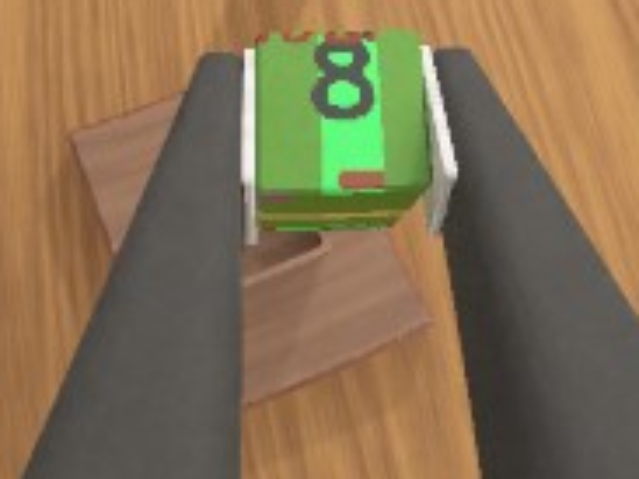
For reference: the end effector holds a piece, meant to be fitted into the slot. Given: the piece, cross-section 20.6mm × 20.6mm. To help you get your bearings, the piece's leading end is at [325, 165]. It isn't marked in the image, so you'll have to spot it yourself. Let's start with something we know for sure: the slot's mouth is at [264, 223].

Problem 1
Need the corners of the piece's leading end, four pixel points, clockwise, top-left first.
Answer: [261, 107], [385, 104], [392, 224], [262, 227]

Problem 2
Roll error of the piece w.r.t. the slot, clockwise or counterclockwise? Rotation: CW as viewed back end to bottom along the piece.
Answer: Clockwise

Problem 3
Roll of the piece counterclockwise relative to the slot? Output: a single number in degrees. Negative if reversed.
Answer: -23

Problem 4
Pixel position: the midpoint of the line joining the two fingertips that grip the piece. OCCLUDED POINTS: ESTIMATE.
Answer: [334, 81]

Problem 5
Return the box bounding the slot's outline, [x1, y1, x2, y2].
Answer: [206, 167, 324, 279]

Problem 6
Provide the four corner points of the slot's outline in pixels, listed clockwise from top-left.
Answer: [206, 200], [287, 167], [324, 244], [241, 279]

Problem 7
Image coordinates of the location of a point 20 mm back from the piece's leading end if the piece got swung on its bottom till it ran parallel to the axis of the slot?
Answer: [337, 130]

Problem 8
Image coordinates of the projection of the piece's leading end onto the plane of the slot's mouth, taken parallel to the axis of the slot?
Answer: [301, 236]

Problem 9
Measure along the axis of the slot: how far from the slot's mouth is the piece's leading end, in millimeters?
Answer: Can't tell exactly when looking along the axis: roughly 58 to 79 mm. A look from the side would help.

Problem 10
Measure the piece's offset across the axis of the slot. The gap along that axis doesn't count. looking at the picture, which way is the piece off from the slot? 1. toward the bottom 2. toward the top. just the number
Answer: 1

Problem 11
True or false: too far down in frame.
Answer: True
